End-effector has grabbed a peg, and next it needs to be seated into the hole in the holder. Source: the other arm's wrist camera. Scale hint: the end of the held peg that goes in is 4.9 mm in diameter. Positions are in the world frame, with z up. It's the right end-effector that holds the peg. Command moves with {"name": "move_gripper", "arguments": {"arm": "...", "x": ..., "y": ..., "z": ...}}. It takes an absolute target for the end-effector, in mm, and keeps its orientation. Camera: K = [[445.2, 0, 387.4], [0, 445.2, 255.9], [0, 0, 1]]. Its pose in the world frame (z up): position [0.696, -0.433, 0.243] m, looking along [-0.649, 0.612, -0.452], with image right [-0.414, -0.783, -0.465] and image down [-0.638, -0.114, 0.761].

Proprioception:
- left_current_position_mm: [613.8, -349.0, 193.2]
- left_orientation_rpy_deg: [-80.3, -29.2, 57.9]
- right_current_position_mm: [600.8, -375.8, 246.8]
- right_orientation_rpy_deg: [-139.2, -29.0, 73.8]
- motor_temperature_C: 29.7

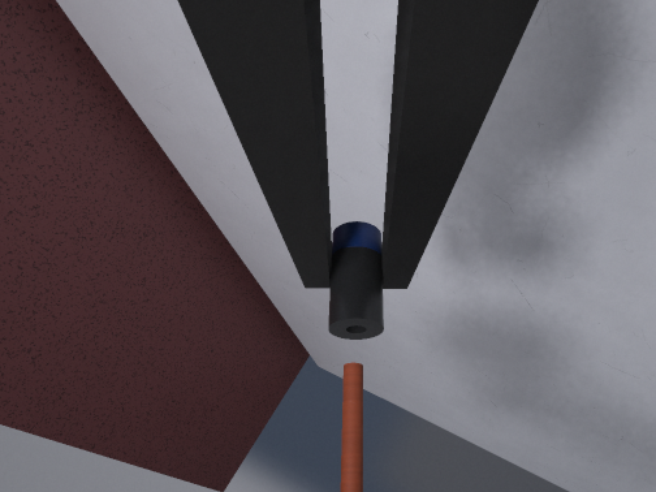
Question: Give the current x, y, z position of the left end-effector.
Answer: [613.8, -349.0, 193.2]
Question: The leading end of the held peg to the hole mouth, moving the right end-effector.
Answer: {"name": "move_gripper", "arguments": {"arm": "right", "x": 603.8, "y": -373.1, "z": 238.5}}
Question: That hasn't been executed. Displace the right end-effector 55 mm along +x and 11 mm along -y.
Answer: {"name": "move_gripper", "arguments": {"arm": "right", "x": 655.8, "y": -386.8, "z": 246.8}}
